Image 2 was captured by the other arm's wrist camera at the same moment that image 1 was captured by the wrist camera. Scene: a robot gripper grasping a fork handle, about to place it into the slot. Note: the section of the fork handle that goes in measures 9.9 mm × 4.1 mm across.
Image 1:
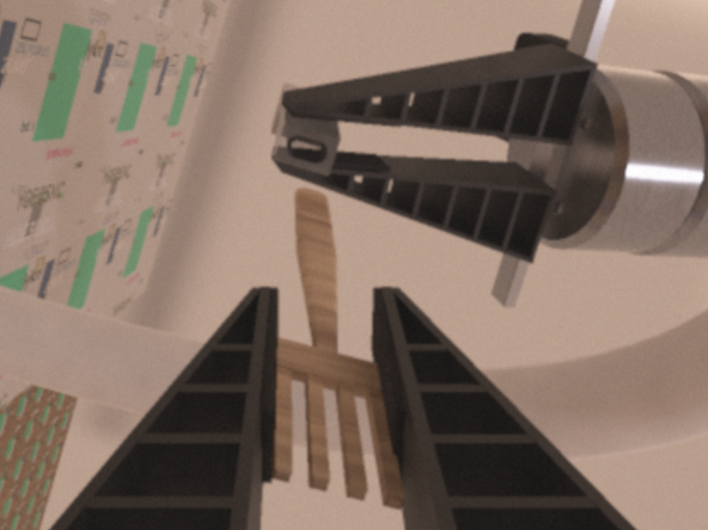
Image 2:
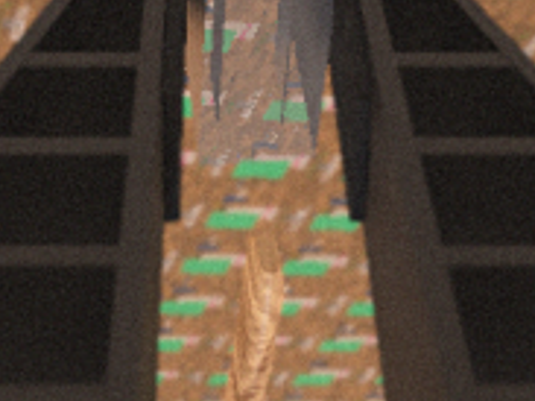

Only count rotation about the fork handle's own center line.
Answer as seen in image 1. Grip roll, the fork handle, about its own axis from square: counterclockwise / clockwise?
Clockwise
